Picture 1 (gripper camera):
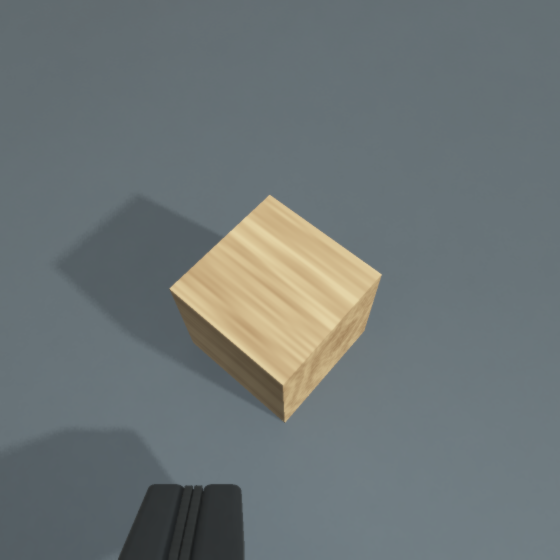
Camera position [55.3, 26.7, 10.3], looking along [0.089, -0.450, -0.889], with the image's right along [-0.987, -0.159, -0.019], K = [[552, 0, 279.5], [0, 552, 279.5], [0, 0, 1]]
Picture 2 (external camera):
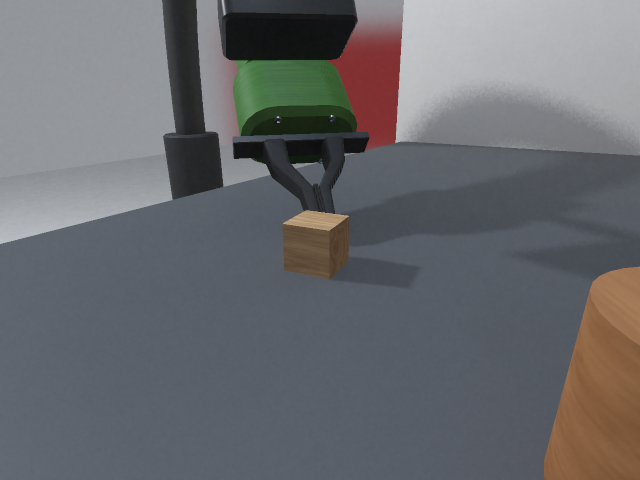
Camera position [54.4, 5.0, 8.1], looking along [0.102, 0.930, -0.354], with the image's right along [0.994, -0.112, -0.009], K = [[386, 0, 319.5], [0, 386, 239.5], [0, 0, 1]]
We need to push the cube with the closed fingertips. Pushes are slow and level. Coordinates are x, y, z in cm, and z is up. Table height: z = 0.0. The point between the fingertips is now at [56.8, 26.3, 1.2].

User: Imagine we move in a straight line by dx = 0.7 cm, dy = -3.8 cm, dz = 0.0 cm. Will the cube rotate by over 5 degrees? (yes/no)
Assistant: yes

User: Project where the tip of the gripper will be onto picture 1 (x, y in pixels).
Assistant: [207, 289]

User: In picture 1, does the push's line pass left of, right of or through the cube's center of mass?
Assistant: Left of it

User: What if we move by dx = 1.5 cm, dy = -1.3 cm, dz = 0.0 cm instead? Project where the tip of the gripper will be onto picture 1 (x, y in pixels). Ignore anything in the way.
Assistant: [126, 414]

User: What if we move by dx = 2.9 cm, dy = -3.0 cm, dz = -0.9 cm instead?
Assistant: [93, 332]
